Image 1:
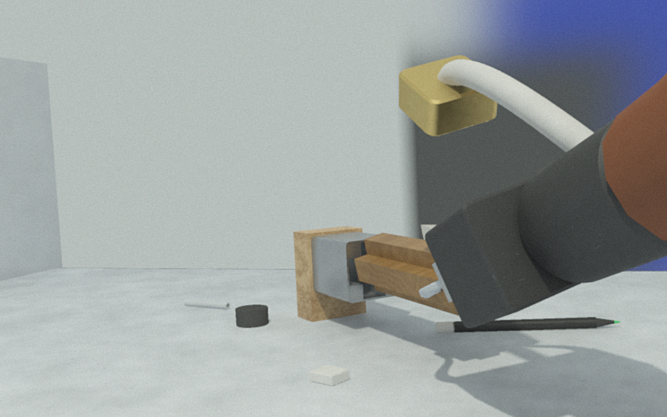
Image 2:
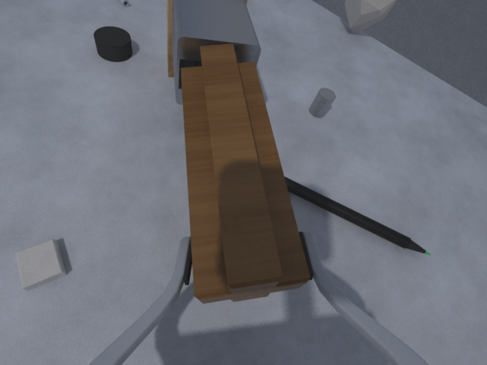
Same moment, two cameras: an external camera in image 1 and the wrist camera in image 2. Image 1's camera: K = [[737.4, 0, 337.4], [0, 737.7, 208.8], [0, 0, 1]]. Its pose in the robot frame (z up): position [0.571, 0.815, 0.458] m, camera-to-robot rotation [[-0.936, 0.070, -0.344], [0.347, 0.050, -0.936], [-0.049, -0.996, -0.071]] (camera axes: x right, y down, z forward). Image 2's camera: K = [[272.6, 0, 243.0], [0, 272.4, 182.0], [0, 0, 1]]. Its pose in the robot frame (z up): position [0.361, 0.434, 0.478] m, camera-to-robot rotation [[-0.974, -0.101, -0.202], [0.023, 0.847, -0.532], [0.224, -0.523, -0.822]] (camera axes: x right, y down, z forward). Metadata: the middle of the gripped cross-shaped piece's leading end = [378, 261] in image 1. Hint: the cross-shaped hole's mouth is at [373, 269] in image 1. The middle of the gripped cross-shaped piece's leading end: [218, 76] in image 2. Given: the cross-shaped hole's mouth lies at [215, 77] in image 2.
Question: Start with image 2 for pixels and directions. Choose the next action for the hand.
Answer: Turn the gripped cross-shaped piece 12 degrees clockwise, as seen from its rear end. Move the gripped cross-shaped piece 1.9 mm left and 7.0 mm farther from the camera. Then guide it straight in.
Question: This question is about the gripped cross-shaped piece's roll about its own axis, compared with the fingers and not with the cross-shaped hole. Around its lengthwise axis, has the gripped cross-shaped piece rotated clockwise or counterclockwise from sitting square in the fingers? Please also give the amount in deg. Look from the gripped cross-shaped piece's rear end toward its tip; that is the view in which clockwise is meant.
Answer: Clockwise, 2 degrees
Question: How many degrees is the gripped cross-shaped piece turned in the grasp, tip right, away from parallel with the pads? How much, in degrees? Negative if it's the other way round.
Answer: -7
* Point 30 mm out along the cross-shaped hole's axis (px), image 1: [394, 273]
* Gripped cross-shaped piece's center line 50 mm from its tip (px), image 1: [415, 270]
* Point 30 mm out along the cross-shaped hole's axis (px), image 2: [222, 112]
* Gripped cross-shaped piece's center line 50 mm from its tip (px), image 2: [229, 144]
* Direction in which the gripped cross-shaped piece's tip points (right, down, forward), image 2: [-0.15, -0.86, 0.48]
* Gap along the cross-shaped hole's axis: 8.0 mm
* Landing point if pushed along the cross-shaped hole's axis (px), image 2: [217, 67]
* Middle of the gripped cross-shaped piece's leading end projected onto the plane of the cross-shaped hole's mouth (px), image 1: [372, 260]
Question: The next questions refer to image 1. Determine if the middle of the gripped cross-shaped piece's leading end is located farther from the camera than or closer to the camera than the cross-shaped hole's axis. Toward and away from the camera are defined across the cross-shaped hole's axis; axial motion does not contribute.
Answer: Closer
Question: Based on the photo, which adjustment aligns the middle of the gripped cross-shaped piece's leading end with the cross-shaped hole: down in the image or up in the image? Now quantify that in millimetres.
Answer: Down, 6.9 mm
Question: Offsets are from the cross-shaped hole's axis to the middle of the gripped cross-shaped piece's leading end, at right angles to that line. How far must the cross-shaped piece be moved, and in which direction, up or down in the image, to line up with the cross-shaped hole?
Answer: 6.9 mm down
